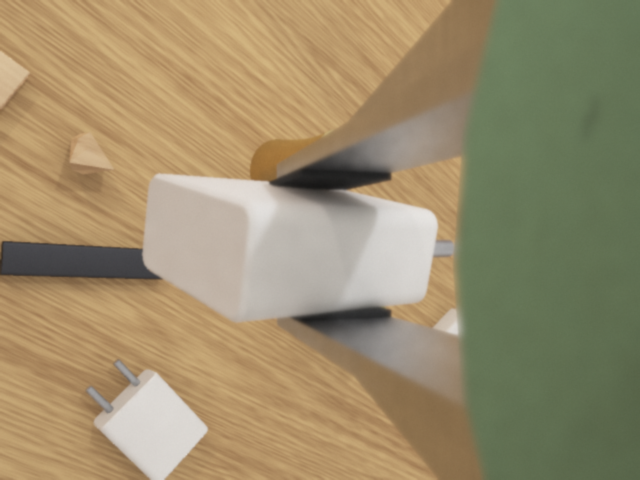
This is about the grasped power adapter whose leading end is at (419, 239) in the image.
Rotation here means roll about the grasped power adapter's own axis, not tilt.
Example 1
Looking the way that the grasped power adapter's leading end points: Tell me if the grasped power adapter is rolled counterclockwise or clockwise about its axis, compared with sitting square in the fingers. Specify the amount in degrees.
13° clockwise
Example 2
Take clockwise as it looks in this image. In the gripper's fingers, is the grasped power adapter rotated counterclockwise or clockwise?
Clockwise
